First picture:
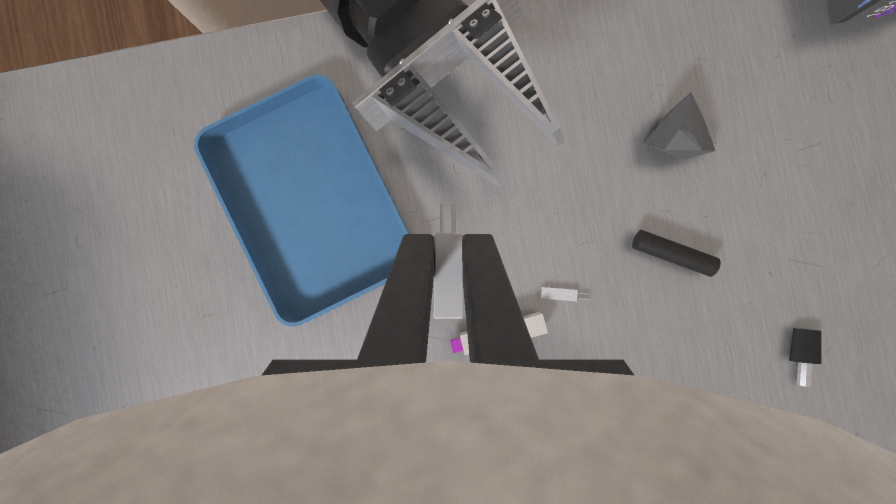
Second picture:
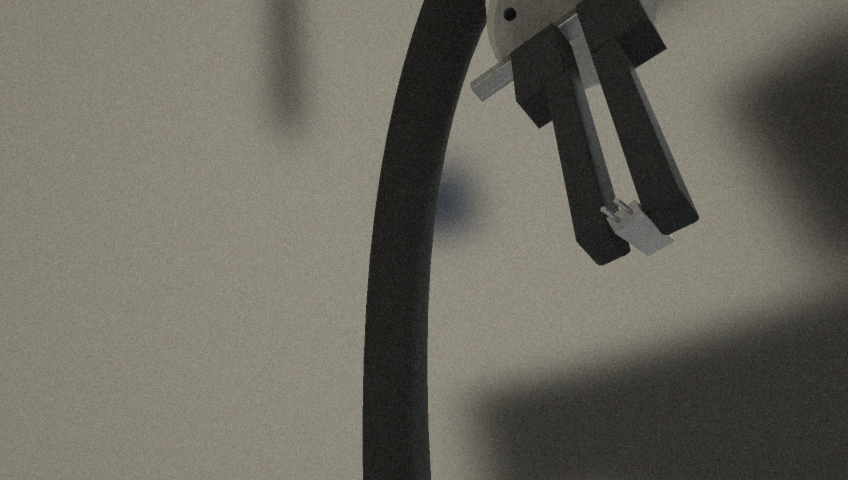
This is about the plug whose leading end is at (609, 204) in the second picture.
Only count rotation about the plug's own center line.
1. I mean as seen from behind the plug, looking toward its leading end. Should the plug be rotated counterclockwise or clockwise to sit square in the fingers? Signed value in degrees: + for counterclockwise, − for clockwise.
7
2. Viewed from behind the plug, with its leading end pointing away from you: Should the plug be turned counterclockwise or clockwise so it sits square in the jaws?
counterclockwise
